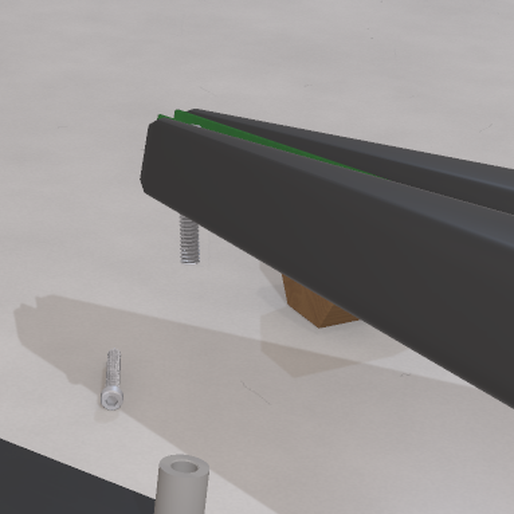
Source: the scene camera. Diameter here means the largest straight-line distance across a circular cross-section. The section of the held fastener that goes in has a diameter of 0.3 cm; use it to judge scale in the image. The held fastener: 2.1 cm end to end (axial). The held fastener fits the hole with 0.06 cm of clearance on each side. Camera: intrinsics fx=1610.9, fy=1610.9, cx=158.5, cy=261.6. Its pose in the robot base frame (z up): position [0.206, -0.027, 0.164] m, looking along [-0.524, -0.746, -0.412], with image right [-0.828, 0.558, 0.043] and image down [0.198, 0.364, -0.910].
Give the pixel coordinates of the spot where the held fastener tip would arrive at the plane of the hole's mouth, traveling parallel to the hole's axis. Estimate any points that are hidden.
(169, 459)

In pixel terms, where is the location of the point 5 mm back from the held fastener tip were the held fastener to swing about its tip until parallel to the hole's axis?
(193, 231)

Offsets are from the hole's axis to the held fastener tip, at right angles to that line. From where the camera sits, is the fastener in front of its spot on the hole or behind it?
behind

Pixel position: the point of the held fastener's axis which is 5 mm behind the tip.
(189, 230)

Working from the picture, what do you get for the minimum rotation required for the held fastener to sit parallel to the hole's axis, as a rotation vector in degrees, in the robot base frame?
[-8, -4, -1]

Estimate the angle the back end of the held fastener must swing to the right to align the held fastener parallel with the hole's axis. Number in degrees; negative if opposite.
+7

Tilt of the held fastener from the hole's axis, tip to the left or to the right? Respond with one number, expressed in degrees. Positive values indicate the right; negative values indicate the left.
+7

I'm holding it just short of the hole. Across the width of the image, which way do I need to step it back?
To the right.

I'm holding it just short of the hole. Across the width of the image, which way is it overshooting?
To the left.

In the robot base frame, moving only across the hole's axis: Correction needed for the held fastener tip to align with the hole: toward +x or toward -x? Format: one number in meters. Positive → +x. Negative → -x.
-0.001

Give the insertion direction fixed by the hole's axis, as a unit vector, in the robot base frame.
[0.09, 0.04, -1.00]

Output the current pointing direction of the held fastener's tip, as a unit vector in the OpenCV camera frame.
[0.03, 0.96, 0.27]

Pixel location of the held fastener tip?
(190, 262)

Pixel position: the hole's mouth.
(184, 466)

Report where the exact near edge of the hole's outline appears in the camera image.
(183, 472)

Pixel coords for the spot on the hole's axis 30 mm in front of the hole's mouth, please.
(204, 286)

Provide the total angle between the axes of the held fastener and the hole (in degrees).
8 deg
